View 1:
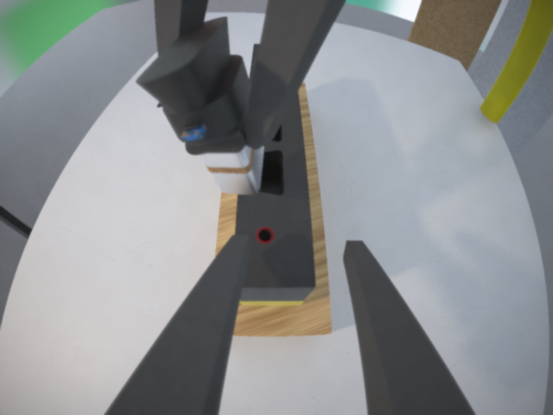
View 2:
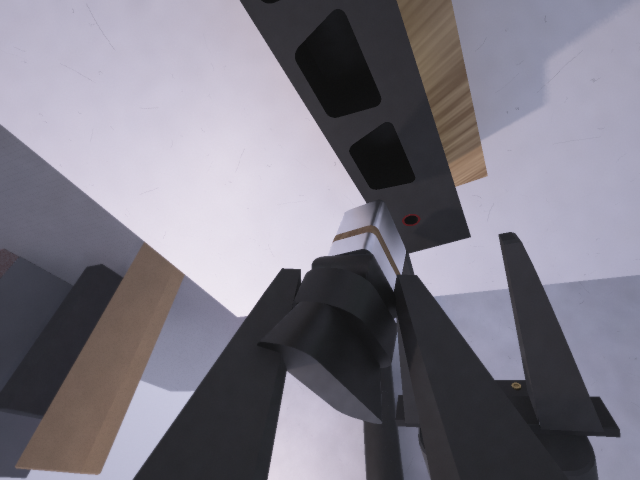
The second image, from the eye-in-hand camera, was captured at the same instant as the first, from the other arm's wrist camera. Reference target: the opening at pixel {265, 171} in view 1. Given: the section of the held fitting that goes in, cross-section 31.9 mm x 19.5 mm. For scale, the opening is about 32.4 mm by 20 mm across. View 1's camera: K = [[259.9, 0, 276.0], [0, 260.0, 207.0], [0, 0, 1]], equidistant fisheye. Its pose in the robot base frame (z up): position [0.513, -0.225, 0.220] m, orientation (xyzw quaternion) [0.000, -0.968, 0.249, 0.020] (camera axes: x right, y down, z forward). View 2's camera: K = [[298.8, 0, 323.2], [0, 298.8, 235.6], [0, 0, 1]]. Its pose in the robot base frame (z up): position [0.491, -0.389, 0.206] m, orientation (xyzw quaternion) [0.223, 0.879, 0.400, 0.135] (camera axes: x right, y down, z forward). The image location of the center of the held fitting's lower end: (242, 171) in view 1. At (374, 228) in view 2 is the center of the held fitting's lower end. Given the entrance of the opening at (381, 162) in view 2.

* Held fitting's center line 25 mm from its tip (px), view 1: (225, 130)
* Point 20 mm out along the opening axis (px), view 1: (266, 147)
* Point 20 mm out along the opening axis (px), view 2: (385, 194)
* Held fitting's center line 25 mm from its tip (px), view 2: (360, 276)
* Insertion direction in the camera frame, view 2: [0.06, -0.76, 0.64]
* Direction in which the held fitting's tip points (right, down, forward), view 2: [0.32, -0.73, 0.60]
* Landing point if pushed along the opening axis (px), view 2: (372, 196)
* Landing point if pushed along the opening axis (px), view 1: (245, 194)
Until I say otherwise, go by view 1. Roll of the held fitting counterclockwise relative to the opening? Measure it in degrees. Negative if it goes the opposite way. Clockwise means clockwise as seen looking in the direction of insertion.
-2
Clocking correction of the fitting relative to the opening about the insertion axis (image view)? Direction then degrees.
CCW 2 deg
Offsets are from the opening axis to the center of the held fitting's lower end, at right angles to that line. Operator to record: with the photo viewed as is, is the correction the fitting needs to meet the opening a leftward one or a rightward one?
Rightward
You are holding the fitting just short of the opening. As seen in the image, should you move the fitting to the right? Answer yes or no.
Yes
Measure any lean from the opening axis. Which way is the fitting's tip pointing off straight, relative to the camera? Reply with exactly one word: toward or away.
toward
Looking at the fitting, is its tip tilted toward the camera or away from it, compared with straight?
toward
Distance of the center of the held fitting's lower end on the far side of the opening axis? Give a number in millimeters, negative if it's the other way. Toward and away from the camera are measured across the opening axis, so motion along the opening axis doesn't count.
-15.0
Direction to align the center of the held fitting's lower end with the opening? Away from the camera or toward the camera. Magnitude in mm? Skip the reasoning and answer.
15.0 mm away
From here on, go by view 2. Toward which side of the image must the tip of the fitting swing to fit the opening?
Left
